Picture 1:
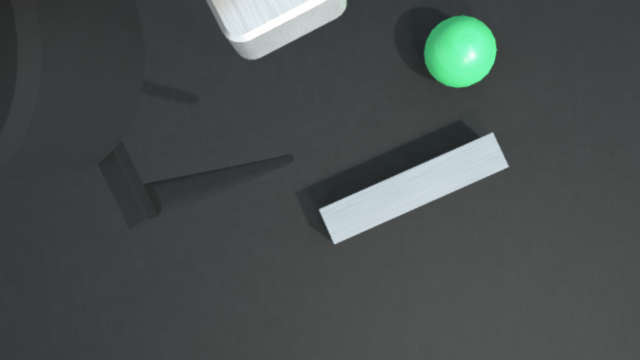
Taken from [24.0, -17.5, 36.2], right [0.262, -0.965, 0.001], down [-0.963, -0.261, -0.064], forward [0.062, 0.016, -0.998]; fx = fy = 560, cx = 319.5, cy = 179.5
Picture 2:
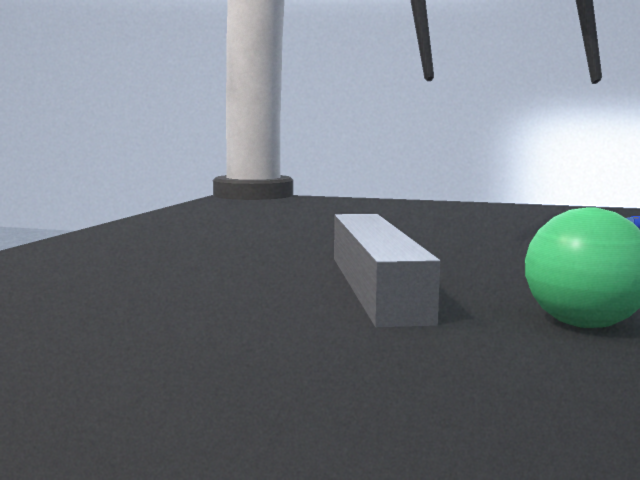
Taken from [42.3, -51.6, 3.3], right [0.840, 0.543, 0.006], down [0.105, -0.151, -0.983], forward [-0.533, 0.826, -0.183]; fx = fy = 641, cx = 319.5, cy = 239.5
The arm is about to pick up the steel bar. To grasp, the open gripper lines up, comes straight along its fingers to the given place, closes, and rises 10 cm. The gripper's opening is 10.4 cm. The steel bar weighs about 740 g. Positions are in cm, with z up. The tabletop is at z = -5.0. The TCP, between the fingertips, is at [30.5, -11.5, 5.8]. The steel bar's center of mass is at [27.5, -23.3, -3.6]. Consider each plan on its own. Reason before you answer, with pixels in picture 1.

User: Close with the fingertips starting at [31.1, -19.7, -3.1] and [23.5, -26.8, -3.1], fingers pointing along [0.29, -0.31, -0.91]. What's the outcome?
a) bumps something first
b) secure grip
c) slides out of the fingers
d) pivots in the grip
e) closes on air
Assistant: Open fingertips: [375, 125] and [445, 256]
Their height above the table: 1.9 cm
Way in: clear.
The fingers overlap it by 1.1 cm from their tips.
Width at the pads: 2.6 cm
Once gripped, the pads press on it head-on.
Weight: about 740 g
Center of mass: [410, 189]
The pads can hold that.
Answer: b

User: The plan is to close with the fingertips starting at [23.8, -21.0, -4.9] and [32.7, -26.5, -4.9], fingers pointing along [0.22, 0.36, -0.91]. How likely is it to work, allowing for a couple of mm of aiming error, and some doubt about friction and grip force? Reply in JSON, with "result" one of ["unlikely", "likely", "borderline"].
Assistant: Open fingertips: [365, 229] and [467, 133]
Their height above the table: 0.1 cm
Way in: a finger hits the steel bar at [493, 143].
Answer: {"result": "unlikely"}
